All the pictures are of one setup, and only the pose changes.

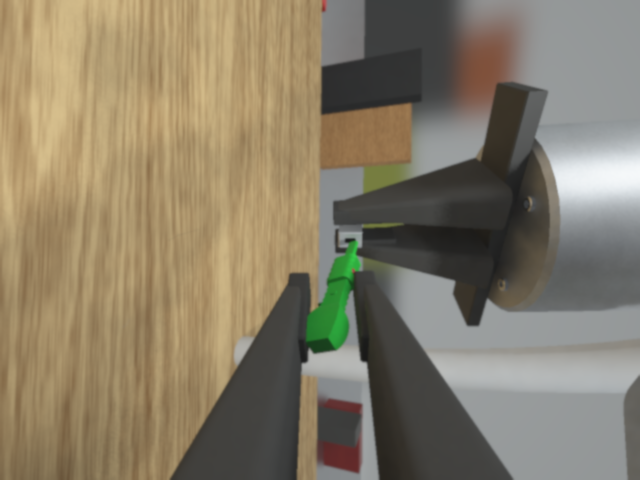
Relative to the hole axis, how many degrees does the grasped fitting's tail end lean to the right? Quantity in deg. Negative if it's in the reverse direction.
-8
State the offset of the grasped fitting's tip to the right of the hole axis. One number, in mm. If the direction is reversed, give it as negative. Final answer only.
+1.3
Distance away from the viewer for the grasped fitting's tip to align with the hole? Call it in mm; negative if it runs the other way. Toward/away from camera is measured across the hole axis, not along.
+0.2
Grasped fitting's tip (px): (353, 243)
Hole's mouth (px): (350, 240)

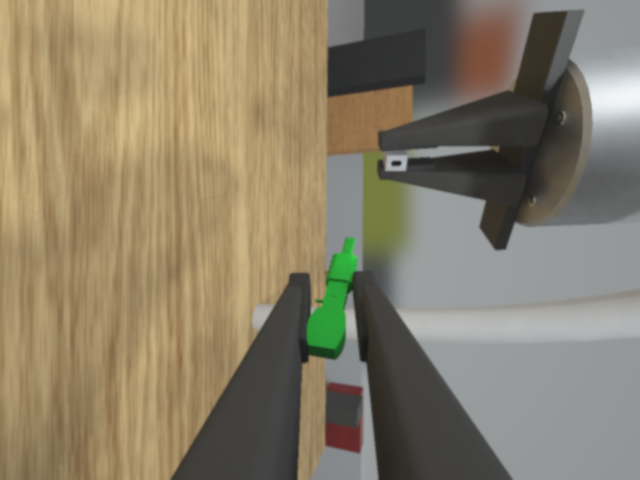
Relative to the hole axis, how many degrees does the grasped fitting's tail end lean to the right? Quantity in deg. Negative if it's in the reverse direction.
-7
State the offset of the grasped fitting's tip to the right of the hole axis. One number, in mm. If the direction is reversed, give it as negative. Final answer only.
-20.9
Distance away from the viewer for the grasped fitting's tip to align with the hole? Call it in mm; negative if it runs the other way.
-13.8
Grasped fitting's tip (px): (350, 239)
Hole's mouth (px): (396, 163)

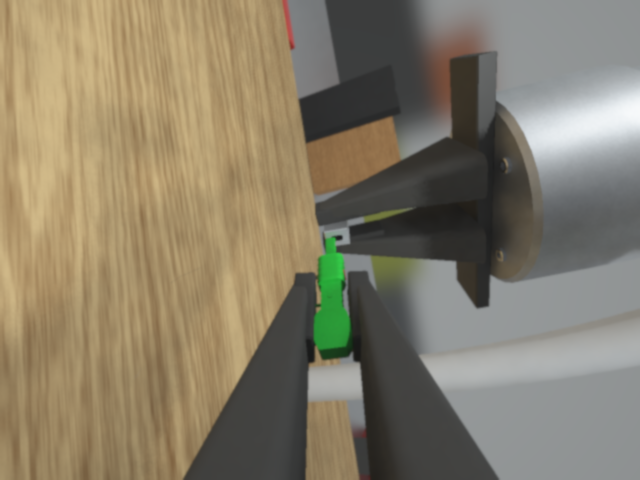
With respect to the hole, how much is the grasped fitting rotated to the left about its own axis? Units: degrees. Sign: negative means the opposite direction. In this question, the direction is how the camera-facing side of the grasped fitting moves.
+1
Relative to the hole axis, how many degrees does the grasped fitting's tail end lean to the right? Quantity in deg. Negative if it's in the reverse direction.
+2
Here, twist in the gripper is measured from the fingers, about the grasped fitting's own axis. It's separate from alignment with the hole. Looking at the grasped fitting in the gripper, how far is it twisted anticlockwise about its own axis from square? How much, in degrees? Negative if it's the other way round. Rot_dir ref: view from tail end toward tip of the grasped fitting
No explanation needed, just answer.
+10
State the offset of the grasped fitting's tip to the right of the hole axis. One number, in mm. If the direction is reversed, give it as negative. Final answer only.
-2.6
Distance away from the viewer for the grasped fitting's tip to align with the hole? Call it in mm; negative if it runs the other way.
-0.4
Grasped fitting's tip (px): (330, 239)
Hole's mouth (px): (337, 238)

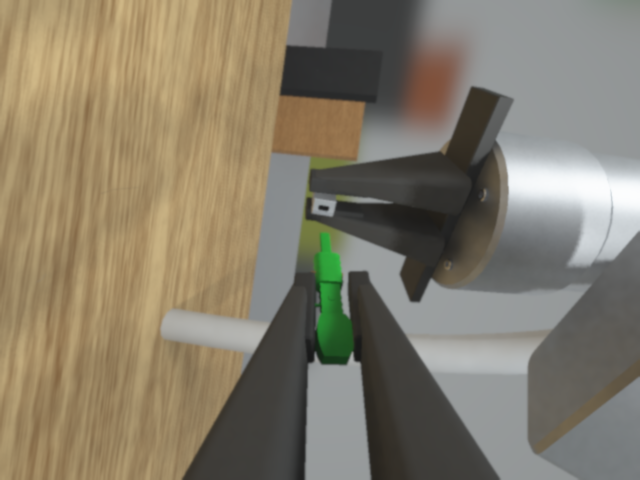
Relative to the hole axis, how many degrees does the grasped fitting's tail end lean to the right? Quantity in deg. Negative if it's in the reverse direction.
+3
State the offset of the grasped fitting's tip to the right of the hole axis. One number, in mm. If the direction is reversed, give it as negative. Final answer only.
+0.3
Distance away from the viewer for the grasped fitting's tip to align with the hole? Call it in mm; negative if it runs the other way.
-3.9
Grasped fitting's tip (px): (324, 234)
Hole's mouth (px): (323, 208)

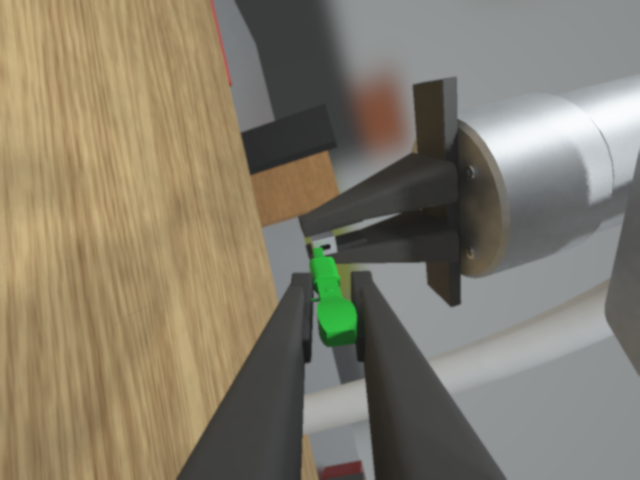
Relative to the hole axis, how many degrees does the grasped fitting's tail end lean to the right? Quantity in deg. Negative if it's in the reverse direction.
-2
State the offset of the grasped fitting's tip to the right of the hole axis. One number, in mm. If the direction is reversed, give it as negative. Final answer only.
-3.1
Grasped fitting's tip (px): (317, 249)
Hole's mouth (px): (325, 247)

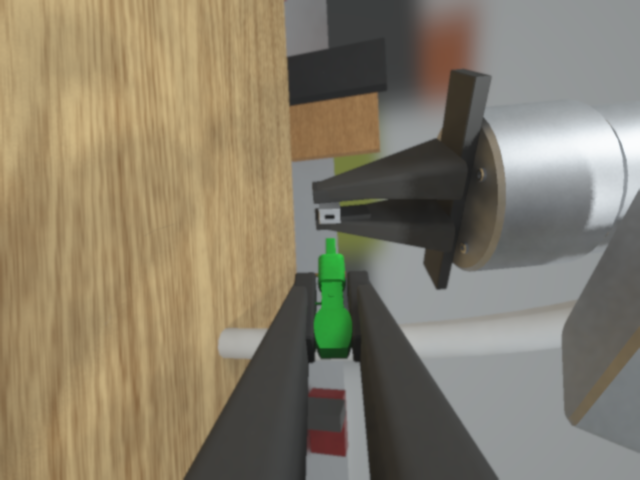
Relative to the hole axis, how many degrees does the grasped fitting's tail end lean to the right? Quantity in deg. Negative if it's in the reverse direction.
0
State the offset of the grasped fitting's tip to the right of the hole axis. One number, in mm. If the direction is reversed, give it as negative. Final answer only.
0.0
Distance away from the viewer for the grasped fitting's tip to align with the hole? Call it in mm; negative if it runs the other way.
0.0
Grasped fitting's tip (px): (330, 239)
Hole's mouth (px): (329, 216)

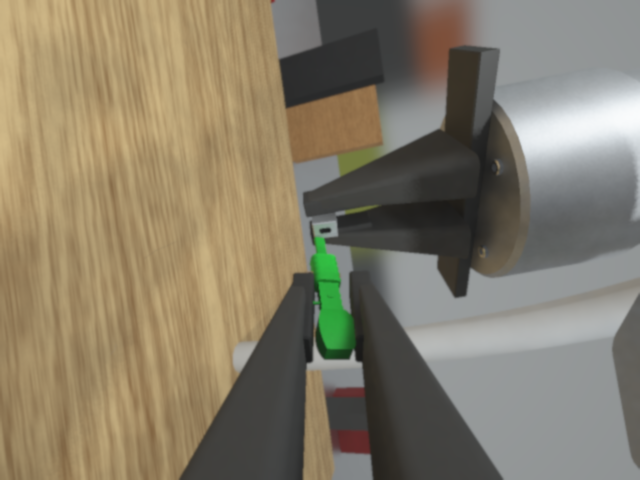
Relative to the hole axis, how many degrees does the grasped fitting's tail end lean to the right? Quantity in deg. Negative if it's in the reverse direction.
+5
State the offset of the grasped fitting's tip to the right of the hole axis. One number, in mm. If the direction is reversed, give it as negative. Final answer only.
-2.5
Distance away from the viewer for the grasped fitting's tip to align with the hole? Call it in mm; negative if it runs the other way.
-3.2
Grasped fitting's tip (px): (319, 238)
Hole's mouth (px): (325, 230)

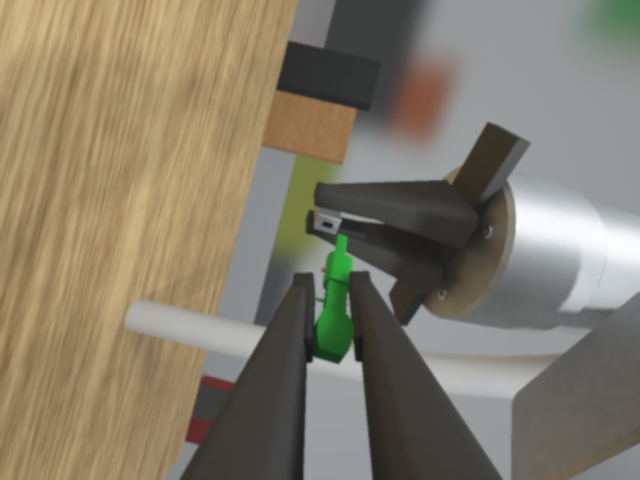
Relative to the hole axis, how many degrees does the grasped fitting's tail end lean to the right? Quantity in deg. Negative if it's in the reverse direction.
-6
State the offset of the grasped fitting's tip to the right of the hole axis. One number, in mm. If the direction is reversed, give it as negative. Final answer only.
+5.3
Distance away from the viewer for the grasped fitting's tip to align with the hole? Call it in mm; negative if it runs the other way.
-2.1
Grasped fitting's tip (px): (341, 236)
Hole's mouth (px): (327, 224)
